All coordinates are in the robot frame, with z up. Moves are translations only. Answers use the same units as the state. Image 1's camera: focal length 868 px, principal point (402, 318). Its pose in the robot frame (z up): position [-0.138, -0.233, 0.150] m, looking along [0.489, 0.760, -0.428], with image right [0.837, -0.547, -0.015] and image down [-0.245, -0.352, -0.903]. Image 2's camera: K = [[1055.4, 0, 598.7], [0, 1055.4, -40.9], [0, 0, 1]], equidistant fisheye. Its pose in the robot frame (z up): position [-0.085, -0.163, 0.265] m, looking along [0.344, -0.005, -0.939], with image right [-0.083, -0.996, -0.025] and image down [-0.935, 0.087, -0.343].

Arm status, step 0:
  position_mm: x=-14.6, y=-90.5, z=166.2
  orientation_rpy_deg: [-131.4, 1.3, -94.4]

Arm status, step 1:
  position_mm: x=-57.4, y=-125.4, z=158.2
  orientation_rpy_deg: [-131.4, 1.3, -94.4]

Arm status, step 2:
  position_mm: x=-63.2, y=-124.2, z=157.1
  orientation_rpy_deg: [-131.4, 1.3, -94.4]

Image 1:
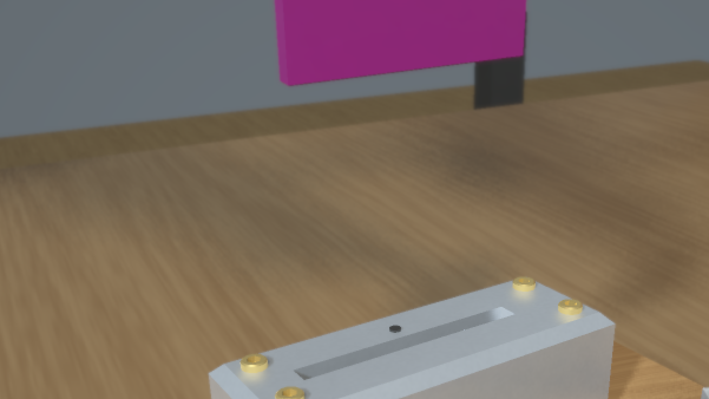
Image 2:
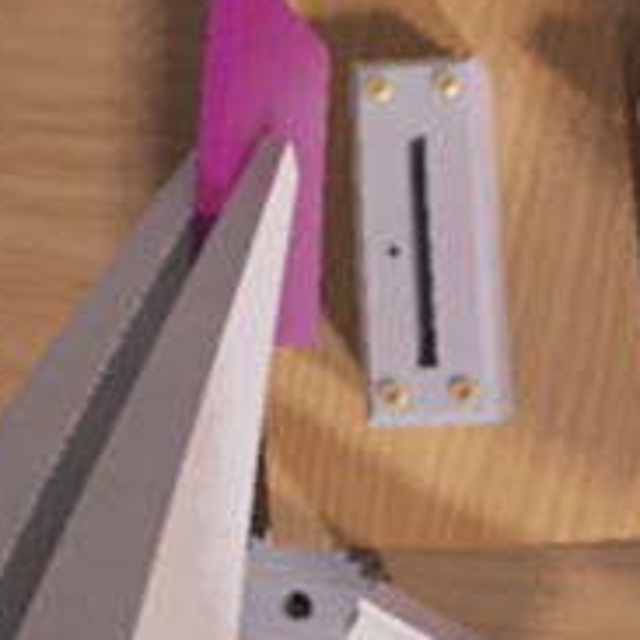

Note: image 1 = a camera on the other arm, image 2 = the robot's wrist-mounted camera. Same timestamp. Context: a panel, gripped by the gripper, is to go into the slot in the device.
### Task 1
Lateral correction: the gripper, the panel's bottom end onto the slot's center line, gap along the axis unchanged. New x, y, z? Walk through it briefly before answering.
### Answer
Now at x=-63.2, y=-124.2, z=157.1
Move by x=-4.6, y=-6.9, z=0.0
x: -63.2 - 4.6 = -67.8
y: -124.2 - 6.9 = -131.1
z: 157.1 + 0.0 = 157.1
=> x=-67.8, y=-131.1, z=157.1
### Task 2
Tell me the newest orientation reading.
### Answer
[-131.4, 1.3, -94.4]
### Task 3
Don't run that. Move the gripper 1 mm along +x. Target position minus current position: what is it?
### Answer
x=1.0, y=0.0, z=0.0
